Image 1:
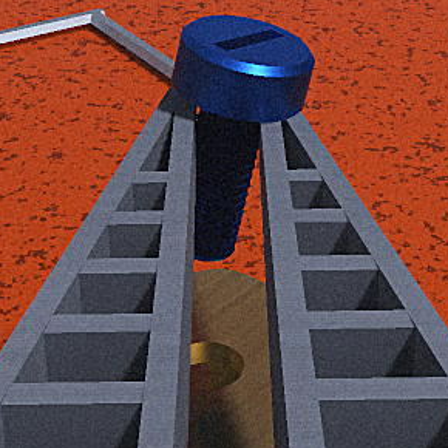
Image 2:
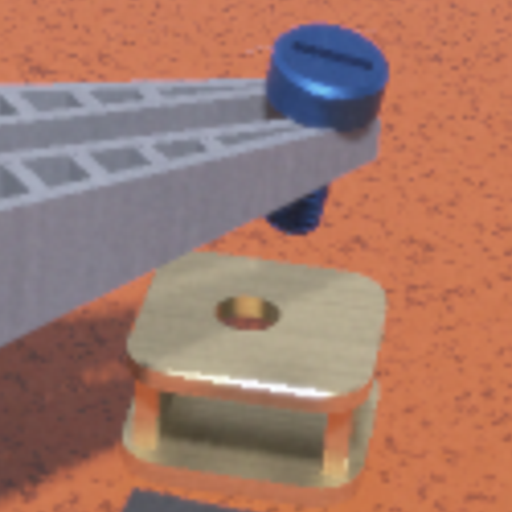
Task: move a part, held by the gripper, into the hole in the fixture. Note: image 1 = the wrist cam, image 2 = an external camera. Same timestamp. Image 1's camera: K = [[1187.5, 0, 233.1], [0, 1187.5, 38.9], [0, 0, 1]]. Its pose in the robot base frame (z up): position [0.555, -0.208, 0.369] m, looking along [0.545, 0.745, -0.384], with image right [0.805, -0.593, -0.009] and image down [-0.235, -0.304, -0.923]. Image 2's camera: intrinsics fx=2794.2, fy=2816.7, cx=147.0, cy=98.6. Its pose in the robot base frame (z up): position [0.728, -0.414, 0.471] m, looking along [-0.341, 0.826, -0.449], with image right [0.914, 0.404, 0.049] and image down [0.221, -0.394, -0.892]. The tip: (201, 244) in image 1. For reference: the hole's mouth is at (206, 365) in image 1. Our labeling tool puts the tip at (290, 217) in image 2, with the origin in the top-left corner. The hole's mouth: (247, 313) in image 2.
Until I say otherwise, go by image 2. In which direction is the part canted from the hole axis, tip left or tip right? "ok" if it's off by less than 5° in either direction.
left

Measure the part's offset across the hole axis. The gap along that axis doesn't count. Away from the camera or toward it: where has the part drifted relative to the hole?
Away from it

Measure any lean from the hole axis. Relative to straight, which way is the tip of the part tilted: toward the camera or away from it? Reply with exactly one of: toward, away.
away

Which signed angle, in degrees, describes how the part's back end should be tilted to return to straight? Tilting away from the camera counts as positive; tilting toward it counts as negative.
+10.1°
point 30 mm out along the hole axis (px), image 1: (201, 139)
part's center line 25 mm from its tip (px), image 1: (246, 54)
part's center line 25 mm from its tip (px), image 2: (329, 67)
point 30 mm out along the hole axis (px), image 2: (262, 111)
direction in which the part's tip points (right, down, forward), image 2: [-0.17, 0.78, 0.60]
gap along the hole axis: 12.8 mm
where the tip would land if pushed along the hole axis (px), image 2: (284, 301)
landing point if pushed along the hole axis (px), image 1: (203, 333)

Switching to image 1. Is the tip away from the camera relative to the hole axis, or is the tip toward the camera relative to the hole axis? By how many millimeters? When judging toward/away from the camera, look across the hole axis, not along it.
away, 6.1 mm

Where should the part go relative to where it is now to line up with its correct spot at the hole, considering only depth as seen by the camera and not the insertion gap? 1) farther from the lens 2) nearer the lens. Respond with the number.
2
